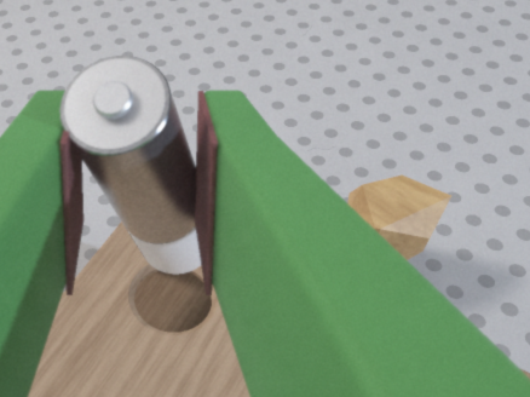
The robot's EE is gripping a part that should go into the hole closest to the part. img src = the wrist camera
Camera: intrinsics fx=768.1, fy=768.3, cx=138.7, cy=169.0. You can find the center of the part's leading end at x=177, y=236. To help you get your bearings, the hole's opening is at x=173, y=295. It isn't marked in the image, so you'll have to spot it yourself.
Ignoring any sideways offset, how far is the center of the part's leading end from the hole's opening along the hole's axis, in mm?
27.1 mm
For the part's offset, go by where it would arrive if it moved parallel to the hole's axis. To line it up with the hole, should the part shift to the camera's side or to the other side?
the other side
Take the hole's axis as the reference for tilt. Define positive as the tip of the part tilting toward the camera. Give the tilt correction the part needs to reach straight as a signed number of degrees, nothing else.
18
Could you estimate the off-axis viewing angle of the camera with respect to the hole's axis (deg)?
33
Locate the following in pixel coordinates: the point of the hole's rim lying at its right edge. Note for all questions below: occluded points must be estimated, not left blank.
x=212, y=298
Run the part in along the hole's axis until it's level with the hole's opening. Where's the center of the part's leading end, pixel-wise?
x=172, y=315
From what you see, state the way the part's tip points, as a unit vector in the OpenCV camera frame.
[0.20, 0.41, 0.89]
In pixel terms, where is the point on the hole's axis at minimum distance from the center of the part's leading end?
x=177, y=215
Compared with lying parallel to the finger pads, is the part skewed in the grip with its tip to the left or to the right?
Right
